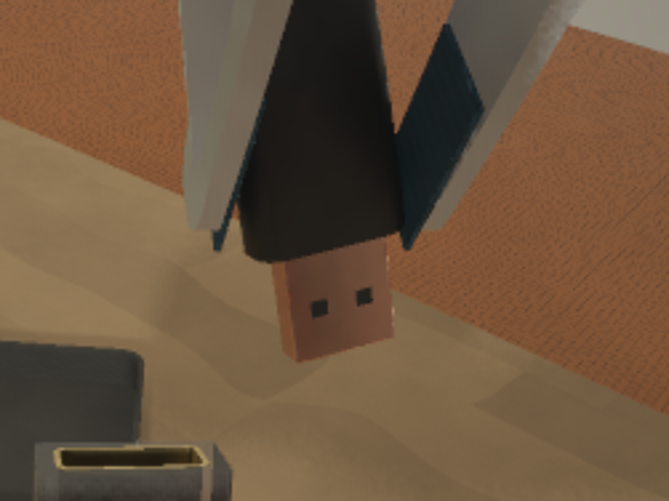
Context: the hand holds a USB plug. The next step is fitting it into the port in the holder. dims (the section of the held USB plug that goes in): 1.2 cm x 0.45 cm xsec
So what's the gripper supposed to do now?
Tilt the USB plug's back end 10° right and 10° to the far side, pivoting on its tip. Turn it 4° clockwise, as seen from its back end. Shift the USB plug 0.0203 m left and 0.0225 m to the near side. Then slide it straight in.
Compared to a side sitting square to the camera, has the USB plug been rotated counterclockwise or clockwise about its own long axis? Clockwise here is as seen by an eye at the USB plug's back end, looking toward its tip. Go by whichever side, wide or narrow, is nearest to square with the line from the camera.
counterclockwise
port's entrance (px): (130, 457)
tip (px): (339, 345)
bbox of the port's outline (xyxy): [58, 447, 204, 468]
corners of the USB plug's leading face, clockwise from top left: (282, 352), (378, 325), (396, 337), (296, 365)
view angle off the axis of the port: 72°
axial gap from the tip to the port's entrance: 0.0066 m
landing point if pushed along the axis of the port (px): (335, 403)
